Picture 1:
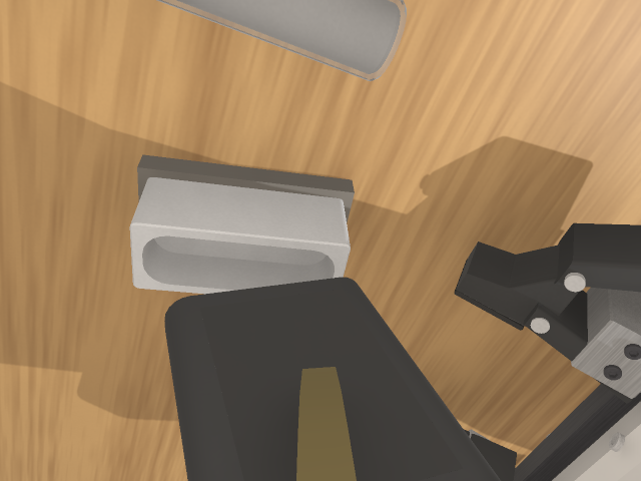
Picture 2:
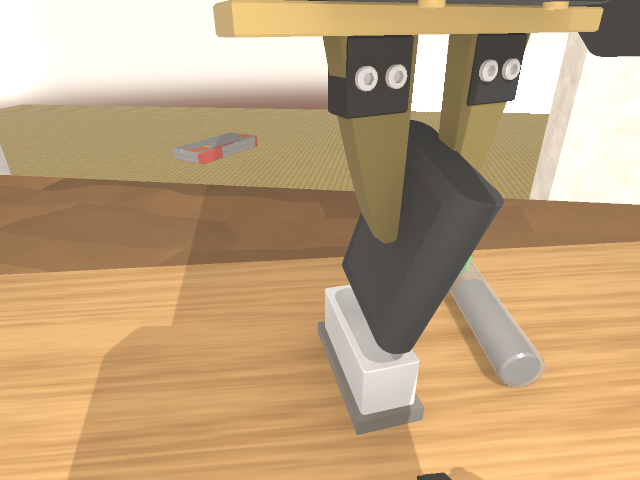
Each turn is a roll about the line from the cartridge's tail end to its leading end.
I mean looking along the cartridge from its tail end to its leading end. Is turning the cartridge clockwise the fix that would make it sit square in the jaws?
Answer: no
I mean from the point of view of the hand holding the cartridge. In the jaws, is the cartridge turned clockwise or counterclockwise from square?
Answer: clockwise
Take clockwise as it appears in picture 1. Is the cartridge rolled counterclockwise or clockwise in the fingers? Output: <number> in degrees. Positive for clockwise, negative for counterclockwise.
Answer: 10
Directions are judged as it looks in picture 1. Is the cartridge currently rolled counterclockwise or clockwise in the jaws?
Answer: clockwise
